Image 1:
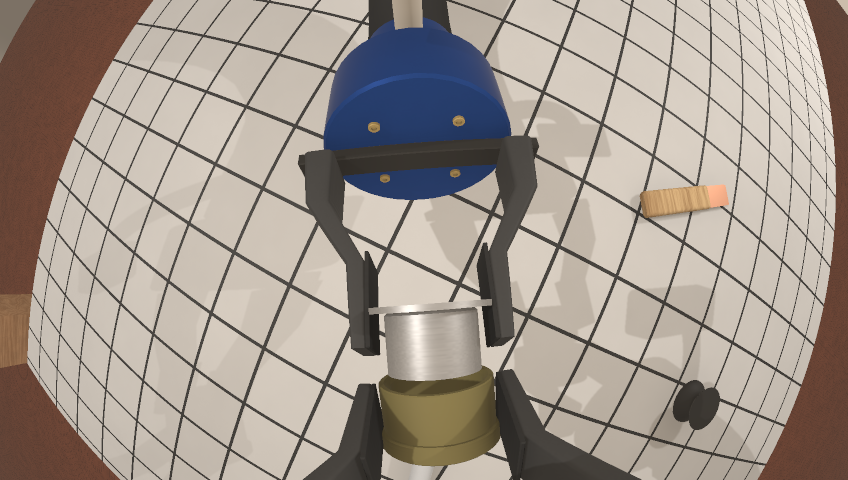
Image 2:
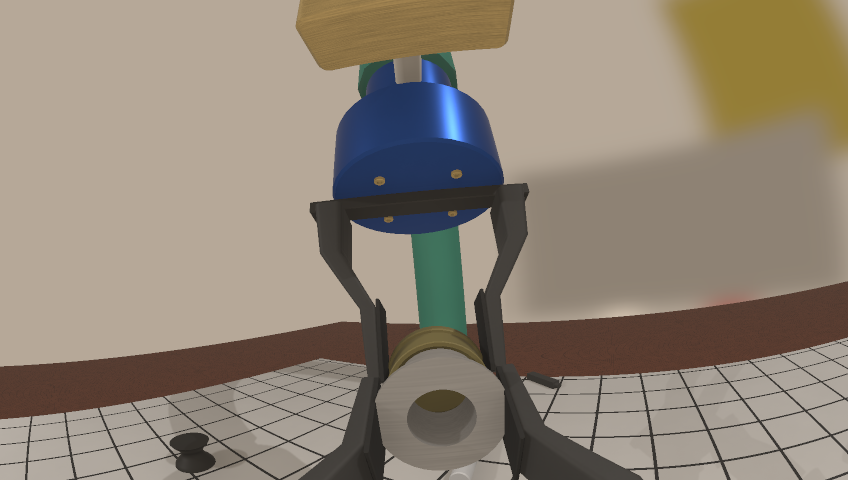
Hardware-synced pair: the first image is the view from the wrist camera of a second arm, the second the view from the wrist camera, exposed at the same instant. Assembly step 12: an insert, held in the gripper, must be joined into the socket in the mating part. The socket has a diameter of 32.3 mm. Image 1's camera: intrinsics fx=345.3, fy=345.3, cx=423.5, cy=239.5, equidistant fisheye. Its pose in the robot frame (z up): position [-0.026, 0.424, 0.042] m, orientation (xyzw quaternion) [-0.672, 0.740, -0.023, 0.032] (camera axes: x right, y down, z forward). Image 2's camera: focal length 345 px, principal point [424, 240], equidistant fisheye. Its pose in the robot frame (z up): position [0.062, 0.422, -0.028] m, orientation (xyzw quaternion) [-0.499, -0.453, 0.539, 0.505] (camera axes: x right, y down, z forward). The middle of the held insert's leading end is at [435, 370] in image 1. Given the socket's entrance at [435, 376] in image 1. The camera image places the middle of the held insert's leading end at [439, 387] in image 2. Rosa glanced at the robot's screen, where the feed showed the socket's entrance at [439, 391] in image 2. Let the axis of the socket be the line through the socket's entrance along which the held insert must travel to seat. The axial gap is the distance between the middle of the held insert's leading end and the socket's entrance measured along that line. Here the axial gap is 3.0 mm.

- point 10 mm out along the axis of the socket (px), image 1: [433, 349]
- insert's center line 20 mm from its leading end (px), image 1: [430, 313]
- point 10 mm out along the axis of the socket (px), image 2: [440, 401]
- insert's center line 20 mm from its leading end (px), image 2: [441, 415]
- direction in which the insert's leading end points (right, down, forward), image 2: [0.00, -0.03, 1.00]
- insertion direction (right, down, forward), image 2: [-0.01, 0.06, 1.00]
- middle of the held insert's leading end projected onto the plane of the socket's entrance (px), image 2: [438, 385]
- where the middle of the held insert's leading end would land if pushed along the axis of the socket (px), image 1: [435, 379]

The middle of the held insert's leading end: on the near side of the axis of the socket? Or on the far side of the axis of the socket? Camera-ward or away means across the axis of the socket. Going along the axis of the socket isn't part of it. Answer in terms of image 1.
near side

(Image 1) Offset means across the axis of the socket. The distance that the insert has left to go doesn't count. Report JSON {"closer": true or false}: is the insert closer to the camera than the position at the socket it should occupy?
{"closer": true}

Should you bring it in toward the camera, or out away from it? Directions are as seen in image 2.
Out away from it

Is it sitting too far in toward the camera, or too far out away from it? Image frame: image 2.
Too far in toward the camera
